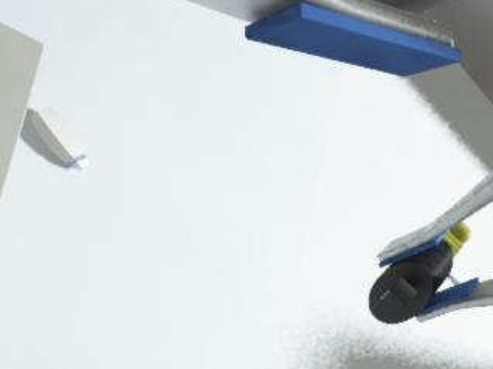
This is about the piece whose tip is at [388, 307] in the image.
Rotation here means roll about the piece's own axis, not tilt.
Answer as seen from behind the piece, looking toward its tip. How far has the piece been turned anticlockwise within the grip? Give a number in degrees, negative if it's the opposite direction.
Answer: -18
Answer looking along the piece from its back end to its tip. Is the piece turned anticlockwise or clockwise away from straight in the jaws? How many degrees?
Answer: 18° clockwise
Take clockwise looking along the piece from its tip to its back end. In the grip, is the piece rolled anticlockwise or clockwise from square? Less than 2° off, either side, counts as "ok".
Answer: Anticlockwise
